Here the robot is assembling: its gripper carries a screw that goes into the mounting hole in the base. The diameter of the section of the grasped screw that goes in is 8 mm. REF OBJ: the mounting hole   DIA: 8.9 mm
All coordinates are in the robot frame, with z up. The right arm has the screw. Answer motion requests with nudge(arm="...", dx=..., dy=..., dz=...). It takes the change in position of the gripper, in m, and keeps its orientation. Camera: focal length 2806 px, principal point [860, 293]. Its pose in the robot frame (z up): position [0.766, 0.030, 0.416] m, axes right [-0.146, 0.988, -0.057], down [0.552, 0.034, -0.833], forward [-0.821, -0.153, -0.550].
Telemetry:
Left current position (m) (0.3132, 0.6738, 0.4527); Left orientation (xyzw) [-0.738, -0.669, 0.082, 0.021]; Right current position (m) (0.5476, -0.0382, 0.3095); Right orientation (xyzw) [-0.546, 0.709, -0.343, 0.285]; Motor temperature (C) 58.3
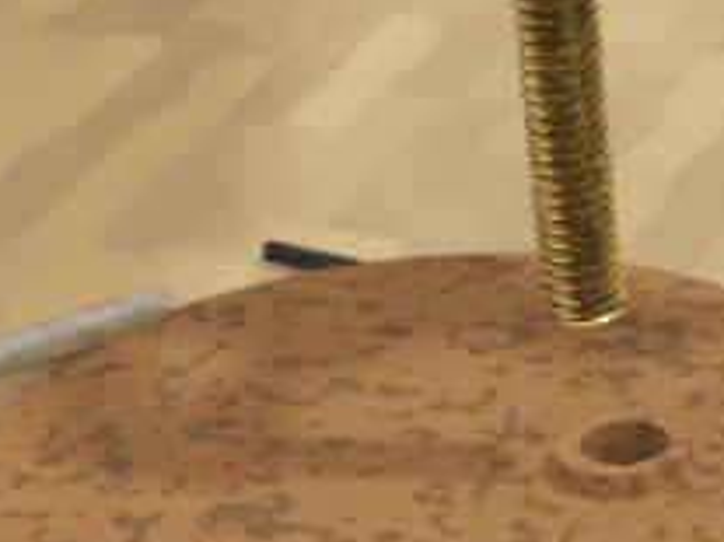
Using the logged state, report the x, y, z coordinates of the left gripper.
(0.3132, 0.6738, 0.4527)
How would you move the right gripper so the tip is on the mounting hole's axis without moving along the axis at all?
nudge(arm="right", dx=-0.0007, dy=0.0025, dz=-0.0001)
